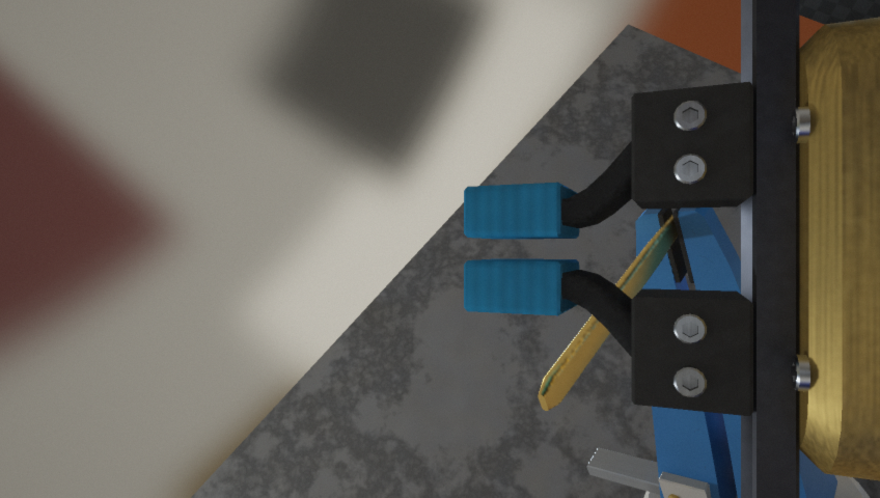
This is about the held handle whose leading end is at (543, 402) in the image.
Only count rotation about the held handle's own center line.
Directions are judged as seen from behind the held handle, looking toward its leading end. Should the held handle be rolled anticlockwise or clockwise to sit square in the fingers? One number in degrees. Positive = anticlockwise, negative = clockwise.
-5
